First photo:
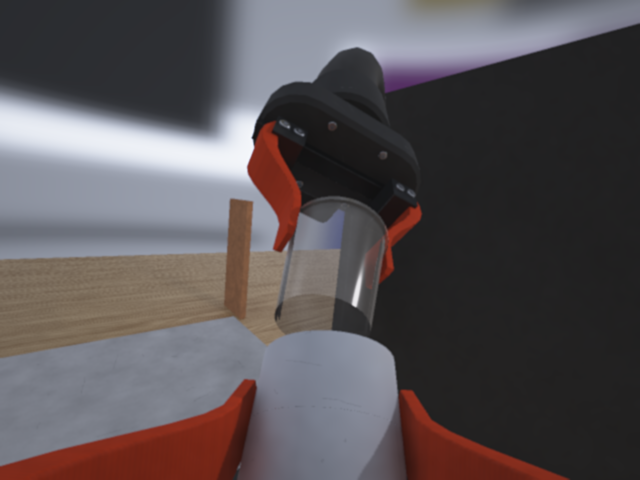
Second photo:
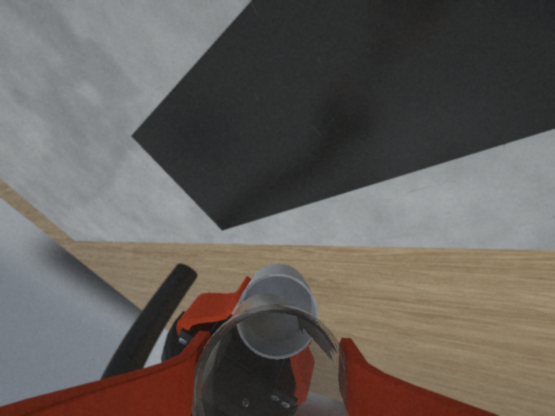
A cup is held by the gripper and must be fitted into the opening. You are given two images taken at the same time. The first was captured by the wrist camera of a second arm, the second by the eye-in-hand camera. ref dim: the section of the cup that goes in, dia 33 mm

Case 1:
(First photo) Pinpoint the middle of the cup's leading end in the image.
(321, 325)

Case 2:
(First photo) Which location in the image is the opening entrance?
(328, 362)

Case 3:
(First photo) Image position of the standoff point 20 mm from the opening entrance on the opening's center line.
(331, 309)

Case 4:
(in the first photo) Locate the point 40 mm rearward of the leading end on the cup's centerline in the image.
(336, 247)

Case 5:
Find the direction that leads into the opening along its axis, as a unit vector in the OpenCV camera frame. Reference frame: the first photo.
[-0.06, 0.71, -0.70]

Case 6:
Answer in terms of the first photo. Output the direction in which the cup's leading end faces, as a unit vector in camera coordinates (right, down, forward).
[-0.15, 0.66, -0.74]

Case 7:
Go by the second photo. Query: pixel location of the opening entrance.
(277, 315)

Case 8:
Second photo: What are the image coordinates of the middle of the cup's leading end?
(265, 329)

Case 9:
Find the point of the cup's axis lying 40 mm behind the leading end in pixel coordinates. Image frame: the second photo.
(271, 377)

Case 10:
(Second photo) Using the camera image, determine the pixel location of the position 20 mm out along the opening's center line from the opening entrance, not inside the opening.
(276, 330)

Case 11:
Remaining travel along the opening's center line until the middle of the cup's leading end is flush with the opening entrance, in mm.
10.3 mm

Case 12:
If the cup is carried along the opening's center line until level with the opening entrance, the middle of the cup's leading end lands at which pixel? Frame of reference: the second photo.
(266, 321)

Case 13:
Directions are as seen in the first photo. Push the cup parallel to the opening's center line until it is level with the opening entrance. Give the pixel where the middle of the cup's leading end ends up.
(319, 354)

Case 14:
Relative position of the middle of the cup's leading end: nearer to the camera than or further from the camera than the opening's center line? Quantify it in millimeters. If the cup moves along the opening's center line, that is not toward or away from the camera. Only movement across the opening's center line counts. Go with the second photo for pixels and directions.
further, 3.4 mm

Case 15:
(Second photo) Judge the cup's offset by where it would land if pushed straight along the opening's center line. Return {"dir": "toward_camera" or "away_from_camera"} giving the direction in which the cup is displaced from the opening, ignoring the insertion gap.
{"dir": "away_from_camera"}

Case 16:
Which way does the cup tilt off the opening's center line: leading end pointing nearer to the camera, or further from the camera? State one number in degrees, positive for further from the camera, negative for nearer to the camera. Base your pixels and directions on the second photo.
1

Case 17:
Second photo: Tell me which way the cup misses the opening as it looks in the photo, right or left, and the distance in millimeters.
Left, 5.0 millimeters

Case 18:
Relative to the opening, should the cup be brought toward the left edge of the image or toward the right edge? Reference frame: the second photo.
It should be brought toward the right edge.

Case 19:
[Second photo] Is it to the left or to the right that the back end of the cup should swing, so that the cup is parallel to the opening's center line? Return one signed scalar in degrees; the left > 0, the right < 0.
6

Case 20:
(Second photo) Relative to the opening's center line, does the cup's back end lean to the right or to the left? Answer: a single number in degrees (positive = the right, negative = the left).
6

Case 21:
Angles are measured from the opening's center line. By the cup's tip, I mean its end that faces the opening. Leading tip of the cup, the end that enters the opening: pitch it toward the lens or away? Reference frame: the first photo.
Away

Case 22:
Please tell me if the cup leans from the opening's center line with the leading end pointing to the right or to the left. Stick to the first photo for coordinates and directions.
left

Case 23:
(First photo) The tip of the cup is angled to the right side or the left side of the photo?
It is angled to the left side.
